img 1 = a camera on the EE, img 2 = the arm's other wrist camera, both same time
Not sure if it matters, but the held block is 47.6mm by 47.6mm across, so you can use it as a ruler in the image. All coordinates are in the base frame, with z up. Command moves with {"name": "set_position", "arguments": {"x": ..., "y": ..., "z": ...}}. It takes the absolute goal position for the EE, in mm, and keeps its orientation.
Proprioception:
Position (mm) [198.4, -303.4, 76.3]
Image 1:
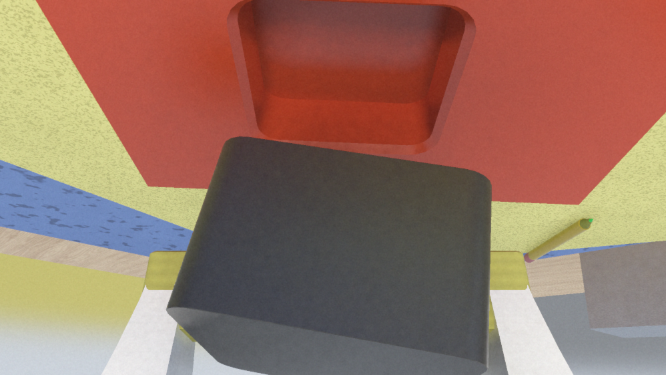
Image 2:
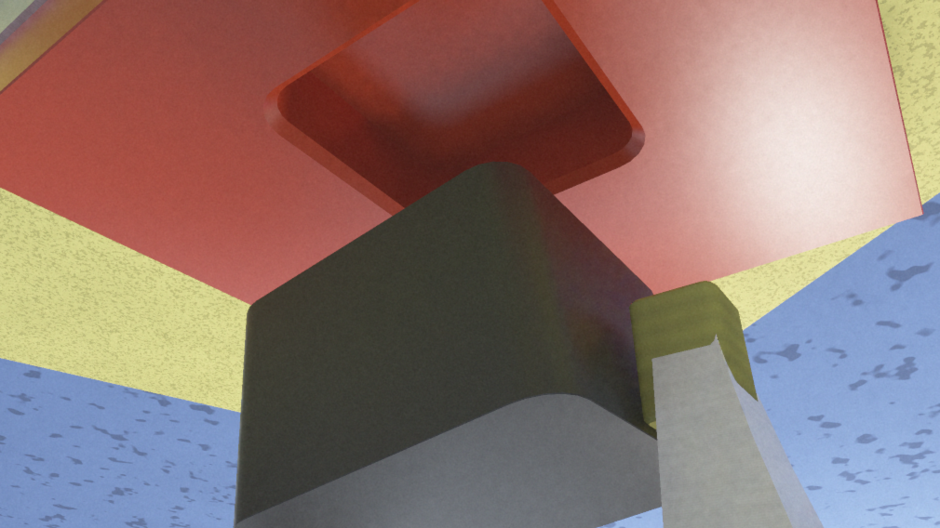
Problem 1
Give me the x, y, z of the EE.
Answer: [198.4, -303.4, 76.3]
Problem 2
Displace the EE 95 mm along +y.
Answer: {"name": "set_position", "arguments": {"x": 198.4, "y": -208.4, "z": 76.3}}
